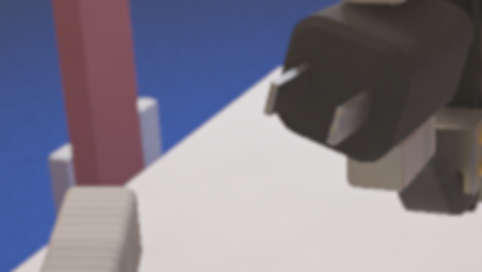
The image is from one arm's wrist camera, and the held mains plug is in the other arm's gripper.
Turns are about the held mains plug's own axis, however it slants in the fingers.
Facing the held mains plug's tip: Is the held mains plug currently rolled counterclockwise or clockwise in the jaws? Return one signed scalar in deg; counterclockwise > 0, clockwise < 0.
-18
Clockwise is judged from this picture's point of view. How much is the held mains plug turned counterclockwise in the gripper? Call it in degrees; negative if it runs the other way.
-18
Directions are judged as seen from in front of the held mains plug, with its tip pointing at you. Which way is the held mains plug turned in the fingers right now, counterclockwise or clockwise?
Clockwise
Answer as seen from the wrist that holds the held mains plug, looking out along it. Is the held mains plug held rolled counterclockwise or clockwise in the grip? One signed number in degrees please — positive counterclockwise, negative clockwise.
18
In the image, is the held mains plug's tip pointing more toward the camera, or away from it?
Toward
